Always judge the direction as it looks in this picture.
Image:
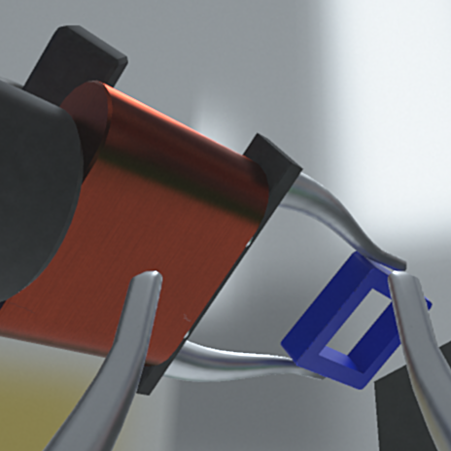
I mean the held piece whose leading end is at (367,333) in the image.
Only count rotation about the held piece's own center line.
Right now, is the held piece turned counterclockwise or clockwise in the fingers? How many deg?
5.3° clockwise
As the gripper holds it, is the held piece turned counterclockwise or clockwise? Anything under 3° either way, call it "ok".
Clockwise
